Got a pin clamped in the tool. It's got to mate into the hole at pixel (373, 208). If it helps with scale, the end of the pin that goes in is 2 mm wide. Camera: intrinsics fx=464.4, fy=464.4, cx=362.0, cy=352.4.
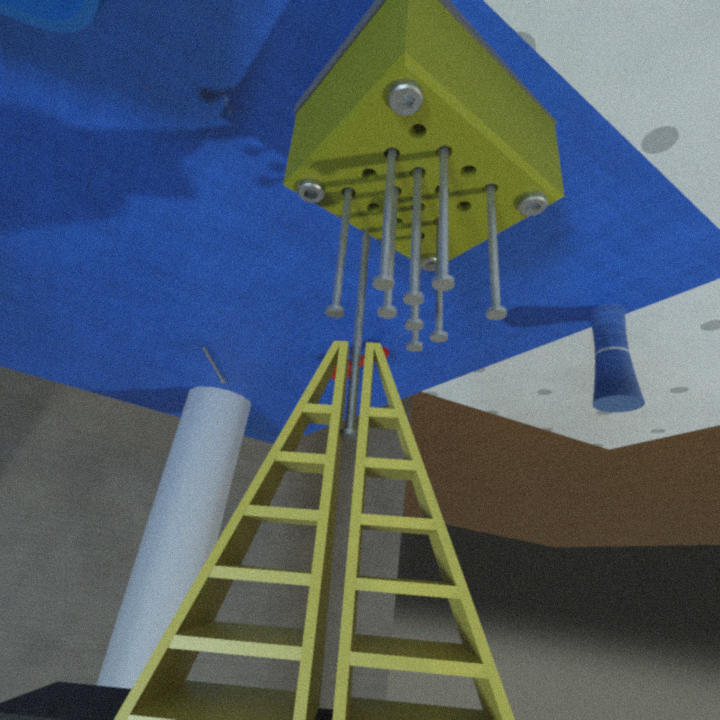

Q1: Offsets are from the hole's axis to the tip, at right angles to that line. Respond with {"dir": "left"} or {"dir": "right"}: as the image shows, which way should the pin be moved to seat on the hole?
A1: {"dir": "right"}

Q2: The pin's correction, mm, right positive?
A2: 1.2 mm

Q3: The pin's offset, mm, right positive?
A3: -1.2 mm

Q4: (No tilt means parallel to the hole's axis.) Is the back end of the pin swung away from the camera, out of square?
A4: No

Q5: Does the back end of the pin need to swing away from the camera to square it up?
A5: Yes

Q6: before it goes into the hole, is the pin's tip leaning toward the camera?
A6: no

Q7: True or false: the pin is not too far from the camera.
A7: True

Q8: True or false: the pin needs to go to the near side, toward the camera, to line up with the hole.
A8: False

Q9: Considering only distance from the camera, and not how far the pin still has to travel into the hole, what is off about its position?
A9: It is too close to the camera
